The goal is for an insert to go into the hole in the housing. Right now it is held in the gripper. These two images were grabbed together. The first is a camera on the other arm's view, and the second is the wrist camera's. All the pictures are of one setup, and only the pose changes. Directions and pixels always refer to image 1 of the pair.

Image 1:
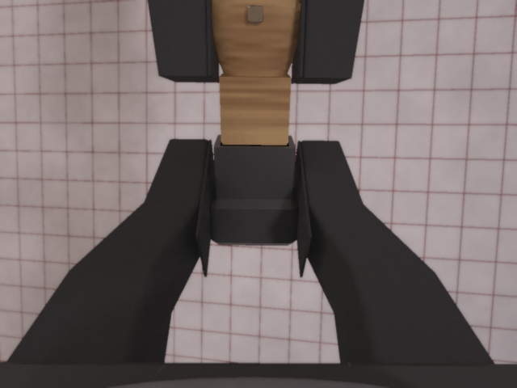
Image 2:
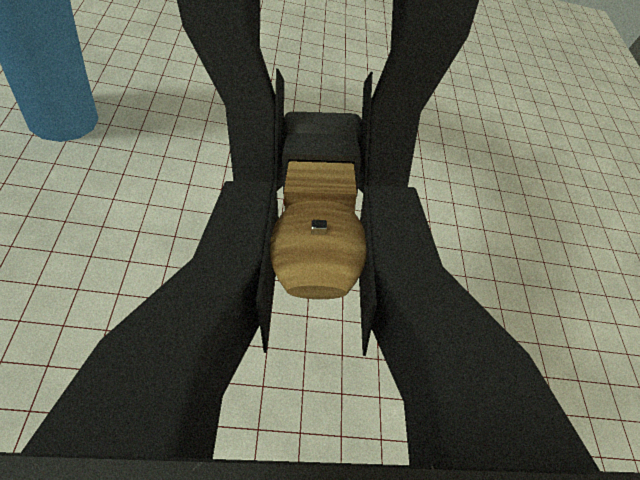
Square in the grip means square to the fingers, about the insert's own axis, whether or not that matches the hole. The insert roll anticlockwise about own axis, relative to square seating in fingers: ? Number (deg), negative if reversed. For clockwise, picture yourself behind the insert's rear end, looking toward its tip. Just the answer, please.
0
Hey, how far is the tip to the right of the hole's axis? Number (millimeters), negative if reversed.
0.0
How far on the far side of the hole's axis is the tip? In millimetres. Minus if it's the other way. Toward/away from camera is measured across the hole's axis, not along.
0.0
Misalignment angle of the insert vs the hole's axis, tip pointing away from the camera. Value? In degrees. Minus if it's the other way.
0
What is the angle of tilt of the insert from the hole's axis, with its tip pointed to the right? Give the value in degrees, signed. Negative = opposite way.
0

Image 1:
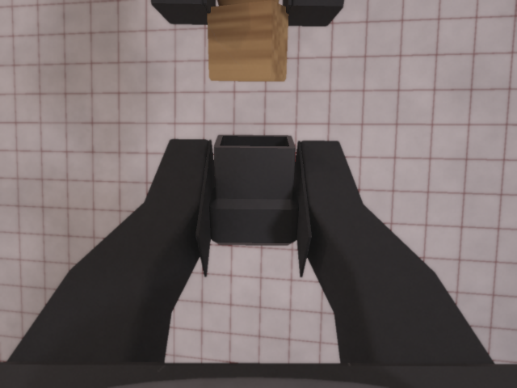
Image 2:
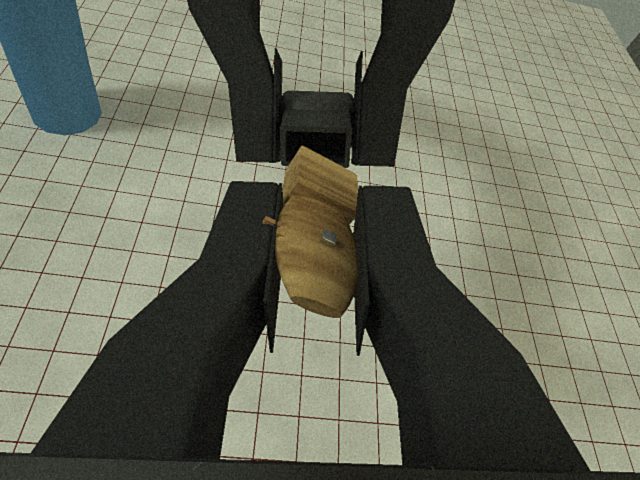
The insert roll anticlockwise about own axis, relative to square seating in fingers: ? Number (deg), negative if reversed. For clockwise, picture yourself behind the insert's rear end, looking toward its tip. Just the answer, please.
-29
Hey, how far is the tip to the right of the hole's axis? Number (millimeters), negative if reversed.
-1.6
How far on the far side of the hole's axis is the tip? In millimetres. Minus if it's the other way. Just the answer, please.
0.0
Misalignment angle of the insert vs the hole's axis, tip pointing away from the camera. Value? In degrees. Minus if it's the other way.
-7
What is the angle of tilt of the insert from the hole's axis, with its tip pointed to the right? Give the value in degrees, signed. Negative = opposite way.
0
